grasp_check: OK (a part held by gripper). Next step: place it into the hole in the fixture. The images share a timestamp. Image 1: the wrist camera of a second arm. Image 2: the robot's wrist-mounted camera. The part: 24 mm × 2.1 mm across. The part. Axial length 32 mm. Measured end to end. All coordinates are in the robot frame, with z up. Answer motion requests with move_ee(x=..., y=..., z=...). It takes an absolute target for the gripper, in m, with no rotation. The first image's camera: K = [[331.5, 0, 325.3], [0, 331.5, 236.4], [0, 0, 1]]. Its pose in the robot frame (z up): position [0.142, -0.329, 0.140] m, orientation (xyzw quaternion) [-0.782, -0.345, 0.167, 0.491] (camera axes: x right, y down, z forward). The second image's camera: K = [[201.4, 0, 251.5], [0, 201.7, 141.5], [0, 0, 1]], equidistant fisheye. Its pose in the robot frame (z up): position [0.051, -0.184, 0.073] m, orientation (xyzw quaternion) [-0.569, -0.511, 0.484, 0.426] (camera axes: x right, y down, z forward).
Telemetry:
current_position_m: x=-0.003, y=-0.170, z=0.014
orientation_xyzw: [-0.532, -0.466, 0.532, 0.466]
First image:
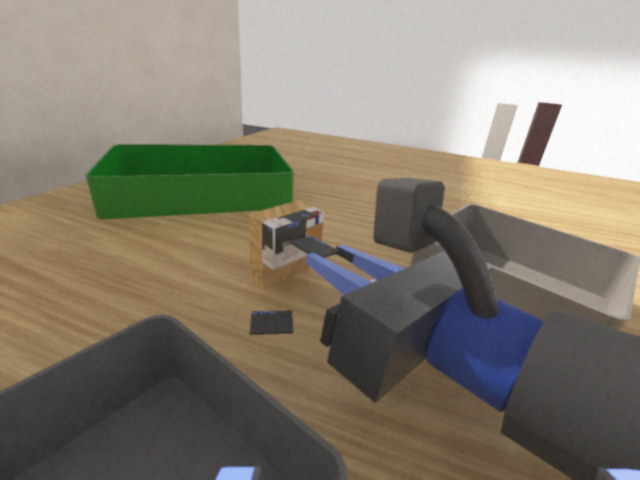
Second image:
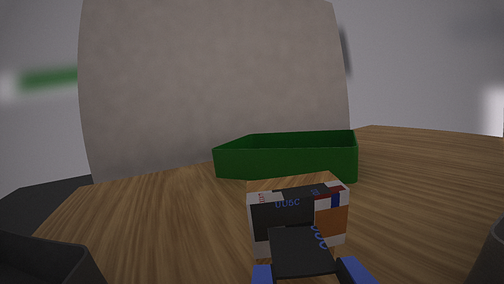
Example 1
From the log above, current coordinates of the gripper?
x=-0.003, y=-0.170, z=0.014

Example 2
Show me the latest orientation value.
[-0.532, -0.466, 0.532, 0.466]
